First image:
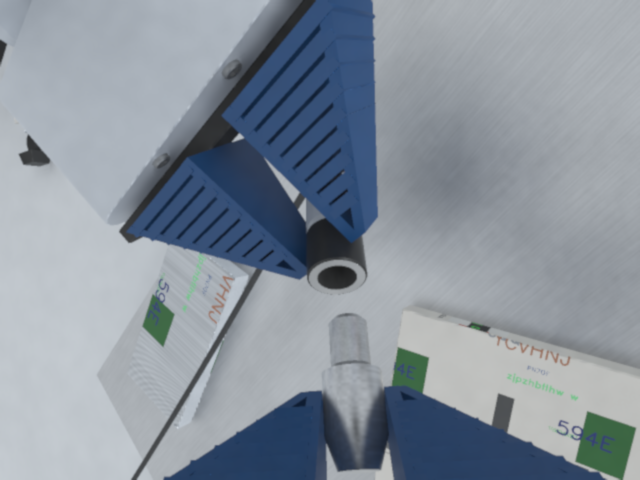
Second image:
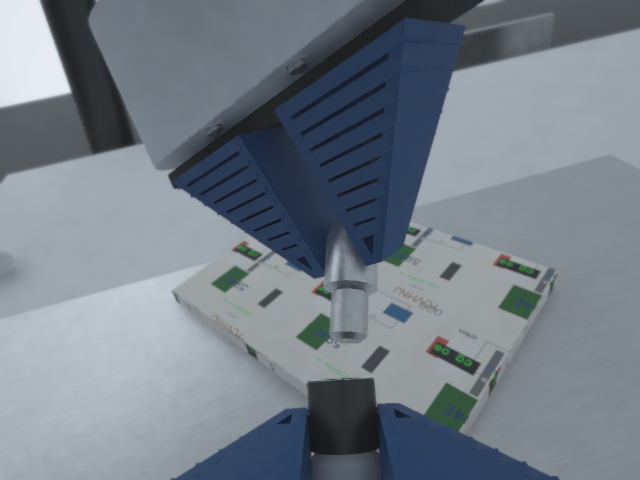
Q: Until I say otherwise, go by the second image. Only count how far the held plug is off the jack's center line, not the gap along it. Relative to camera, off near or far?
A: Far

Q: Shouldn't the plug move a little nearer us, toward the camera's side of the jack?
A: Yes

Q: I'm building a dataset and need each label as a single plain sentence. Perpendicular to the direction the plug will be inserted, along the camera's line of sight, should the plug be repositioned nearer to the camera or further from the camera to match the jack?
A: It should be repositioned nearer to the camera.

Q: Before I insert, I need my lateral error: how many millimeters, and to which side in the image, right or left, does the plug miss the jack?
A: 3 mm, right

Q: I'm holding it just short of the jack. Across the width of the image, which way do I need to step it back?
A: To the left.

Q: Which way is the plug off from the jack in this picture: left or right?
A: right

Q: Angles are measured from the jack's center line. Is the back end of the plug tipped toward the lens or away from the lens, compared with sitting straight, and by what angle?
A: Away from the lens, 7°

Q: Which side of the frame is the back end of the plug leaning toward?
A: Right

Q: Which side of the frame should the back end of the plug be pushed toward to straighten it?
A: Left
